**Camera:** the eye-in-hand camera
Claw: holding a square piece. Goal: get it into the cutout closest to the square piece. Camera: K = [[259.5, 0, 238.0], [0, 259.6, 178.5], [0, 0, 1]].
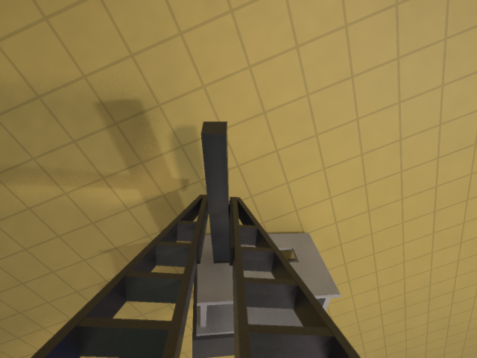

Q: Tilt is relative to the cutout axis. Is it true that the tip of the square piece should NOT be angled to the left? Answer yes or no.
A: no
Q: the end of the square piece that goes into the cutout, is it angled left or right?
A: right
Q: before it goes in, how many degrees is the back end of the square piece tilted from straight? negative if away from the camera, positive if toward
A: +10°
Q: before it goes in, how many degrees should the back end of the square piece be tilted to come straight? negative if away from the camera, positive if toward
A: -10°
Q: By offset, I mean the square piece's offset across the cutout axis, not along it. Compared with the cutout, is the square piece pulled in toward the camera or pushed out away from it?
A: Pulled in
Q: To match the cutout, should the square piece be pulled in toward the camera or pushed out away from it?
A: Pushed out
